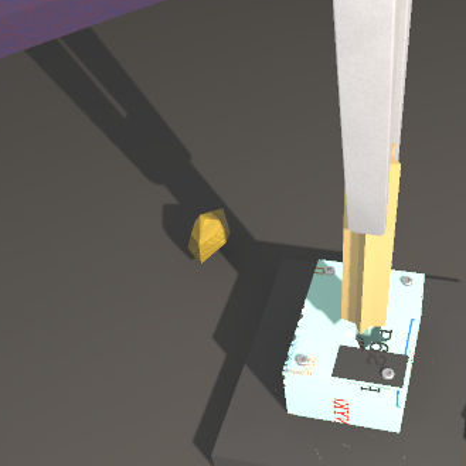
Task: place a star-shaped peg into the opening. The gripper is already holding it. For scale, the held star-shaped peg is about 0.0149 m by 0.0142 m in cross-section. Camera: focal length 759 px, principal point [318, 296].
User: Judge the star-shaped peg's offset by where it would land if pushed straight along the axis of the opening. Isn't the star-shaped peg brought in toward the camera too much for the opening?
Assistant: Yes
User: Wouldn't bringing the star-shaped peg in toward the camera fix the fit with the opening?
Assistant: No
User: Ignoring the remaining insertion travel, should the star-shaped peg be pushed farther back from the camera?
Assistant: Yes.
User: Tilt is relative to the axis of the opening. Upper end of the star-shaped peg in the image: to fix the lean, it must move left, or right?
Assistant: left
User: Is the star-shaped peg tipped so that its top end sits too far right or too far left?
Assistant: right
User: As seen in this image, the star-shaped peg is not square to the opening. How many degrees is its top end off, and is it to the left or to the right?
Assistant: 2 degrees, to the right
